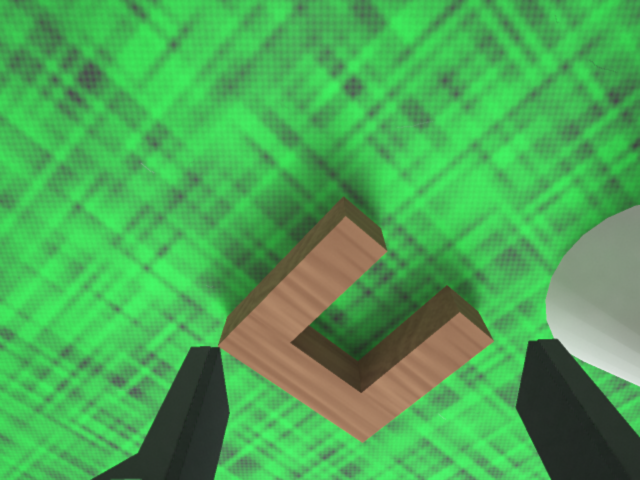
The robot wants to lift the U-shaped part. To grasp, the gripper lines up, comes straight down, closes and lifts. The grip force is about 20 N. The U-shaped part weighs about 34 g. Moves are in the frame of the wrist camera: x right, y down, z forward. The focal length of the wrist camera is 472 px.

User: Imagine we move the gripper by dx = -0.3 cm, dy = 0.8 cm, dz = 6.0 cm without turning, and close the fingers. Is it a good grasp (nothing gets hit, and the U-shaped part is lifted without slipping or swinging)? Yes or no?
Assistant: No

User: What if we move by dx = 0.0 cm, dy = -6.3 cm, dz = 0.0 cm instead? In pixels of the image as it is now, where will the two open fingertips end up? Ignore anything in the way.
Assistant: (225, 129) and (520, 120)

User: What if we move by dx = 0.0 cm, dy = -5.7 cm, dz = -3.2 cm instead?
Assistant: (190, 121) and (594, 109)

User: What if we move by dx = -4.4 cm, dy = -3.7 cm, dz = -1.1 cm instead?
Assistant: (24, 231) and (347, 223)

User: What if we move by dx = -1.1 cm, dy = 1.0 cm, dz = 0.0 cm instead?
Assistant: (183, 420) and (478, 415)

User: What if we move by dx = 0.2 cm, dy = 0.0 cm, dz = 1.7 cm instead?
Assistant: (243, 363) and (501, 357)
